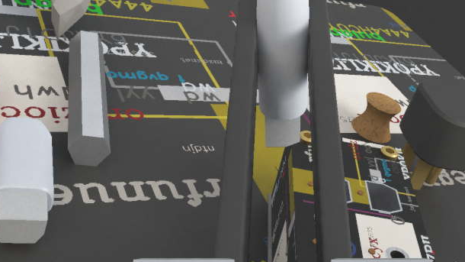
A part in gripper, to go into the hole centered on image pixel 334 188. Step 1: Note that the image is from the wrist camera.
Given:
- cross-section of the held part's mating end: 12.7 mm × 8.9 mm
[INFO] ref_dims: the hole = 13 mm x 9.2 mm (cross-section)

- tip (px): (282, 130)
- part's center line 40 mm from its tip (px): (282, 1)
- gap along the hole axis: 25.9 mm
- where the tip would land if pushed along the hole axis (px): (261, 206)
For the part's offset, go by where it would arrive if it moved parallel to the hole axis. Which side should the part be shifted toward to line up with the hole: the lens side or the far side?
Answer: the far side
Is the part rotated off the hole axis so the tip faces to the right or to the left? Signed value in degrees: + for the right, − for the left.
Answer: 11
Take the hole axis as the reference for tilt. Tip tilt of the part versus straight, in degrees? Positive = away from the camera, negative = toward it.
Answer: +12°
